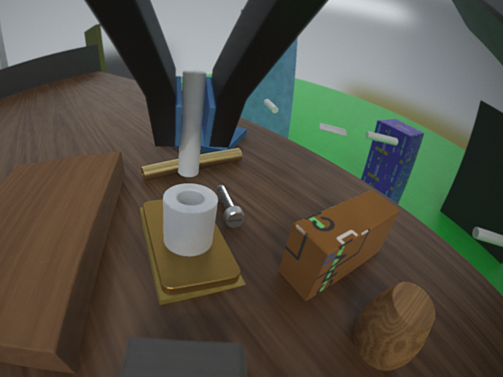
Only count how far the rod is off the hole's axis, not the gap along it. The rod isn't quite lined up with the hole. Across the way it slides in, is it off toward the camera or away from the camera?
away

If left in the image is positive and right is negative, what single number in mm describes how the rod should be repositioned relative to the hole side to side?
-1.7 mm
